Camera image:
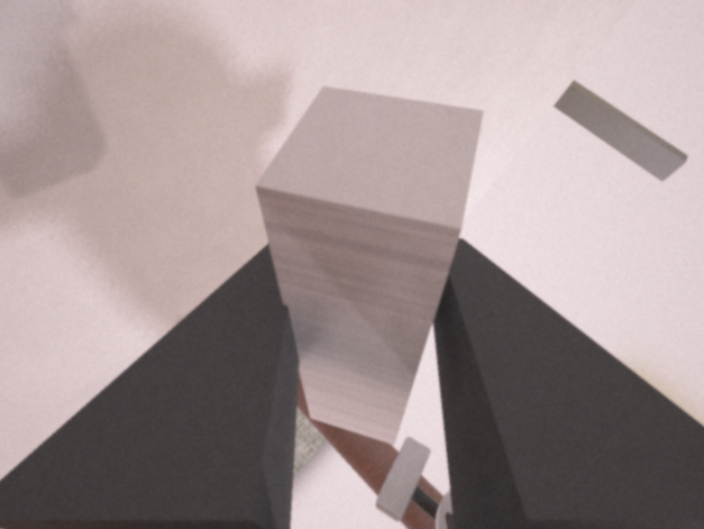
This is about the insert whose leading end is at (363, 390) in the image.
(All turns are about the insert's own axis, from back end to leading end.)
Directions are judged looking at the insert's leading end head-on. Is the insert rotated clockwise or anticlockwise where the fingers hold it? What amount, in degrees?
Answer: Anticlockwise, 17 deg

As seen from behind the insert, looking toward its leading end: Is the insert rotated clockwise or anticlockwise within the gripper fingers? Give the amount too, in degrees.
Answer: Clockwise, 17 deg

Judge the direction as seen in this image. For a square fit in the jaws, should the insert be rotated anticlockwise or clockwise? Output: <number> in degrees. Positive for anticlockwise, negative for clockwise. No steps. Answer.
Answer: 17

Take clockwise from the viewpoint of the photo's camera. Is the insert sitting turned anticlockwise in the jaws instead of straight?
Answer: No
